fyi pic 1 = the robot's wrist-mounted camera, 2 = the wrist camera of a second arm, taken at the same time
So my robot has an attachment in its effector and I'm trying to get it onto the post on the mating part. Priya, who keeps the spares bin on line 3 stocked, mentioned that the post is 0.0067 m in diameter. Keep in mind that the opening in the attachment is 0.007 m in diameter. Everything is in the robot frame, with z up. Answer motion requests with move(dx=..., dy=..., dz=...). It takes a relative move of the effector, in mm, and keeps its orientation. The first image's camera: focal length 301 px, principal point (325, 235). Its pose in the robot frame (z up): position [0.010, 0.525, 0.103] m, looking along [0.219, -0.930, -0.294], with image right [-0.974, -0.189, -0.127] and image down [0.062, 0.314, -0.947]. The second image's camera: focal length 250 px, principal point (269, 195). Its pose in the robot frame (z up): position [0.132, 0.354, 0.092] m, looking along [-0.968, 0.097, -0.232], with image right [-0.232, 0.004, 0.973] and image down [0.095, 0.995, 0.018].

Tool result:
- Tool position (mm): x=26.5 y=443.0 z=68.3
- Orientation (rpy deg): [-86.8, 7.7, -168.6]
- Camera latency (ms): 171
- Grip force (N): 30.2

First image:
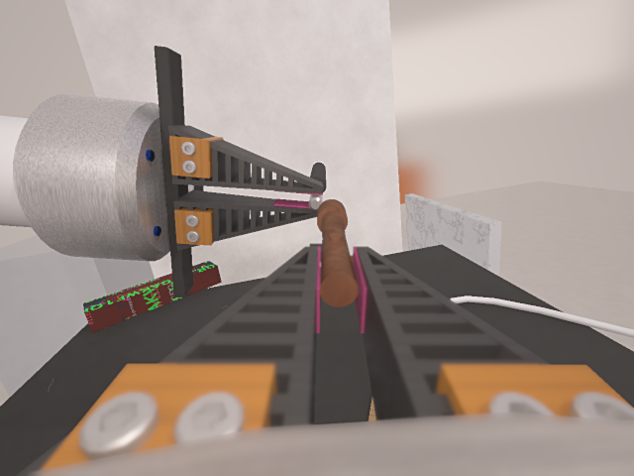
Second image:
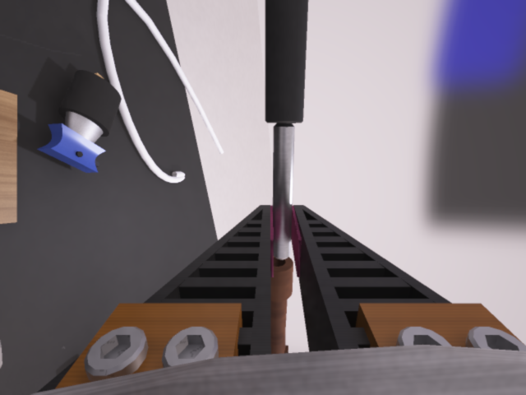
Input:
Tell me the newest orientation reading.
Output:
[-86.8, 7.7, -168.6]
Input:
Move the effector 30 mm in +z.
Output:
move(dx=0.0, dy=0.0, dz=30.0)
